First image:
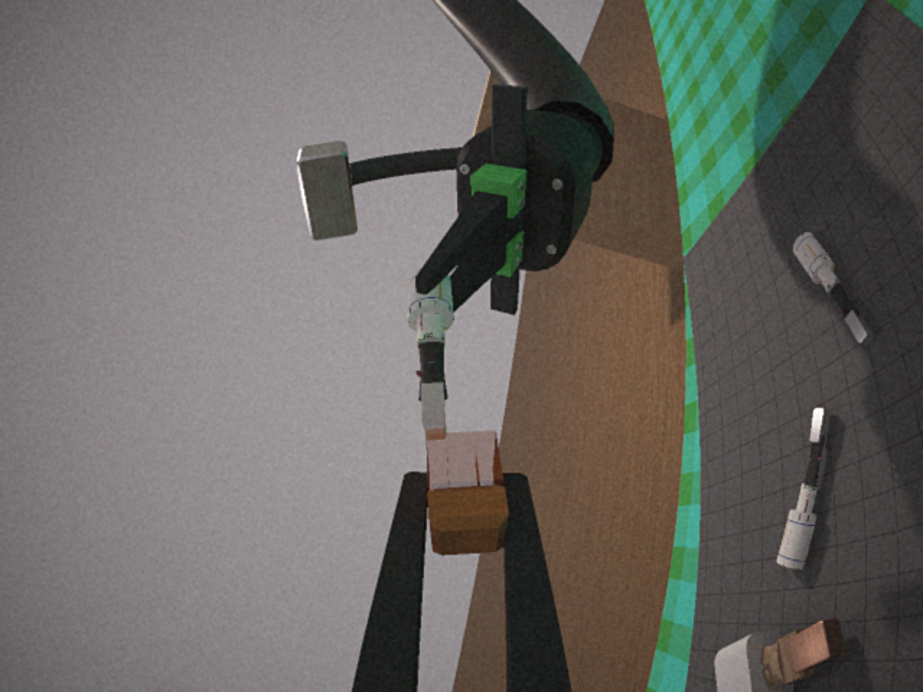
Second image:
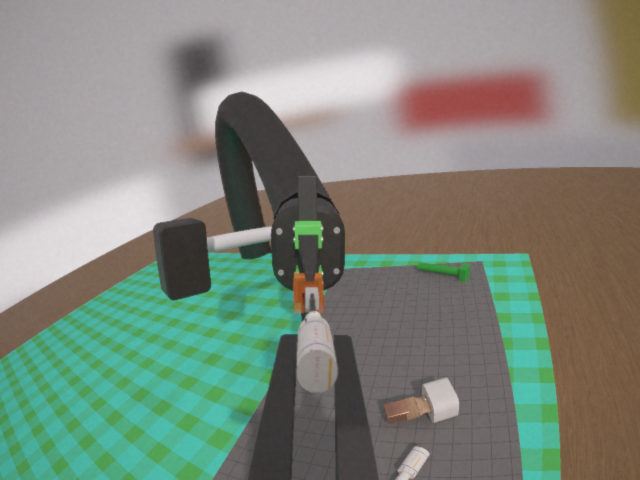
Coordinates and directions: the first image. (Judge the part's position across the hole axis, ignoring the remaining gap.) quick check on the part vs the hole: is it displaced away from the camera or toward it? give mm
away from the camera, 1.3 mm
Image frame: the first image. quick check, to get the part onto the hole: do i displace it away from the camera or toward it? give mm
toward the camera, 1.3 mm
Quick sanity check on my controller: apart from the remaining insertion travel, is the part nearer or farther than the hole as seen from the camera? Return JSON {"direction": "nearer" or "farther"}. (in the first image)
{"direction": "farther"}
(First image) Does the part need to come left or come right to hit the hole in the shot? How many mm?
Right, 6.2 mm
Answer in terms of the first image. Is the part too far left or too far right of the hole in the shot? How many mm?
Left, 6.2 mm
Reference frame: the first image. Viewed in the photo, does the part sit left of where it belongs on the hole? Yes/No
Yes
